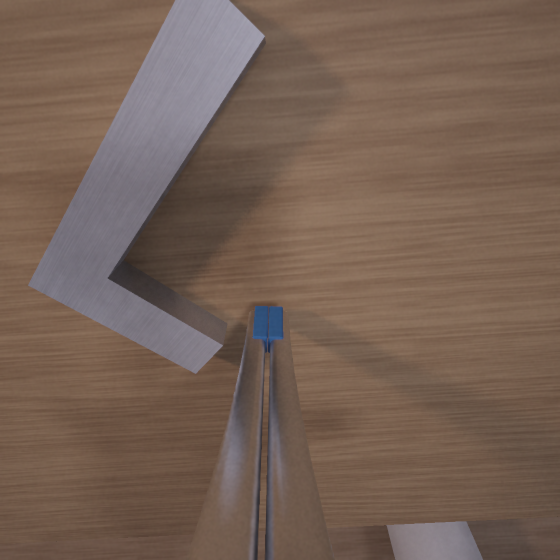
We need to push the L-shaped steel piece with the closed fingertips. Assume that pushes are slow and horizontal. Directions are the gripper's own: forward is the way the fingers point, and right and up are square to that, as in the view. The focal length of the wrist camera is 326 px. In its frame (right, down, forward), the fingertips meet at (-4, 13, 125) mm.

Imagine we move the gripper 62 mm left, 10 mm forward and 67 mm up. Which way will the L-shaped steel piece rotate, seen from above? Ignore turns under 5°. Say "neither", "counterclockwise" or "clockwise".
counterclockwise
